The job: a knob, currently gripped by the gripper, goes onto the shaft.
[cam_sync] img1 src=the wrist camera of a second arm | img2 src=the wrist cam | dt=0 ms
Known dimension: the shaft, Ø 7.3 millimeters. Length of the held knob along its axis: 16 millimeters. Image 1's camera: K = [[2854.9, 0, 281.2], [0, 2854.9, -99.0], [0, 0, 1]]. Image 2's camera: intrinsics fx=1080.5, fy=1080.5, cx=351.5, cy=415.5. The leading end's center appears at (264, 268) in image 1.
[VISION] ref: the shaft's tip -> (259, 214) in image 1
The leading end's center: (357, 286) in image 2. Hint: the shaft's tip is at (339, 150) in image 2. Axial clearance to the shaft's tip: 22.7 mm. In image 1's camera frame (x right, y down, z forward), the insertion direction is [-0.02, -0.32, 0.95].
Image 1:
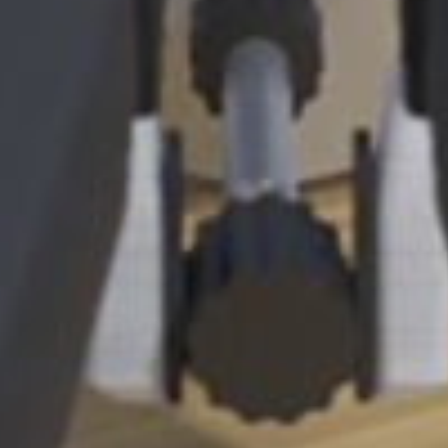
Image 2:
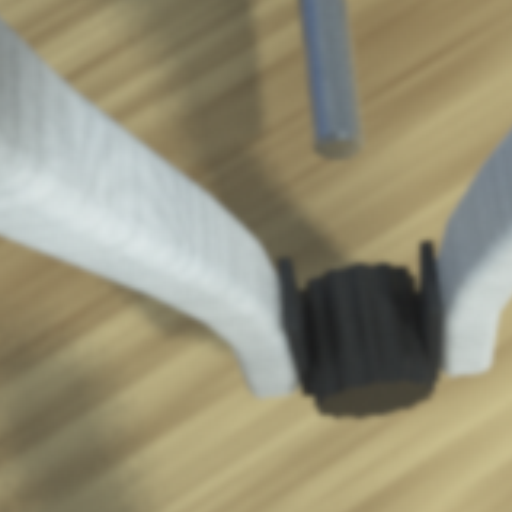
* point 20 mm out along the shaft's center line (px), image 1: (261, 307)
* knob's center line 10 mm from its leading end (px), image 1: (270, 318)
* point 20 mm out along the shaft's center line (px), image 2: (354, 283)
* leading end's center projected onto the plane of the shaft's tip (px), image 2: (339, 130)
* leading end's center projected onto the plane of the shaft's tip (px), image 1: (262, 165)

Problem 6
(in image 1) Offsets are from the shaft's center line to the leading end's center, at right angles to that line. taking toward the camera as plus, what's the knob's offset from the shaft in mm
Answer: +5 mm

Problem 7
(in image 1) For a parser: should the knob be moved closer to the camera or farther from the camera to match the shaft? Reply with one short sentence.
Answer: It should be moved farther from the camera.

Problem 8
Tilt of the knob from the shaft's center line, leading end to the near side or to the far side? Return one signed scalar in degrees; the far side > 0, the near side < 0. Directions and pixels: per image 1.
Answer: 0.2

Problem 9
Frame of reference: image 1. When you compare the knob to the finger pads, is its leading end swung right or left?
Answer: left
